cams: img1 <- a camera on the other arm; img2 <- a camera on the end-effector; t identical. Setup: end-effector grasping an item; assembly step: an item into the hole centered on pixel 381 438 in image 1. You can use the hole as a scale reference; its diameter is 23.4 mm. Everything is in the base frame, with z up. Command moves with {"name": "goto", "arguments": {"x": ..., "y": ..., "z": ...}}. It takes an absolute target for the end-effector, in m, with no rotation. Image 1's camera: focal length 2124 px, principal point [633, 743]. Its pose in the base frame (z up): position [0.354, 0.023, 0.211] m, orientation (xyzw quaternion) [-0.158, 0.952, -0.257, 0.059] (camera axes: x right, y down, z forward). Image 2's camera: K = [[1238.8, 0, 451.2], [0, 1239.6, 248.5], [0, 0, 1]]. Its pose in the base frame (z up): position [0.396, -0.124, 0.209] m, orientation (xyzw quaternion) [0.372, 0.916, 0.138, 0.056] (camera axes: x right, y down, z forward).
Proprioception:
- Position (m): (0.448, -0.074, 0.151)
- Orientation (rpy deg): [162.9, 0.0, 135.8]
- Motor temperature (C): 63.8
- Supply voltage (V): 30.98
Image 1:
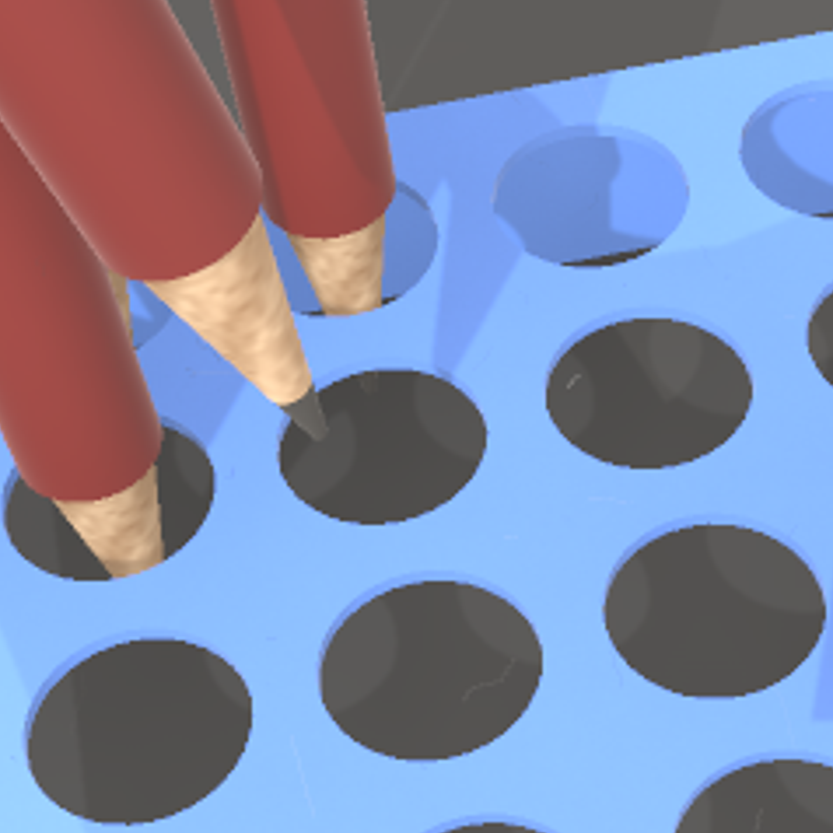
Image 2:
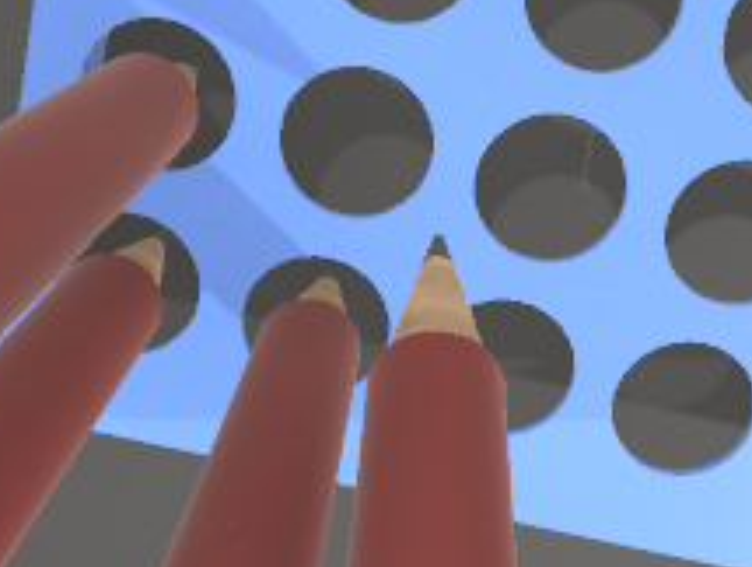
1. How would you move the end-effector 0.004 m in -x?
{"name": "goto", "arguments": {"x": 0.444, "y": -0.074, "z": 0.151}}
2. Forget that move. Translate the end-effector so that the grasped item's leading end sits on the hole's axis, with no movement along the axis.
{"name": "goto", "arguments": {"x": 0.451, "y": -0.089, "z": 0.151}}
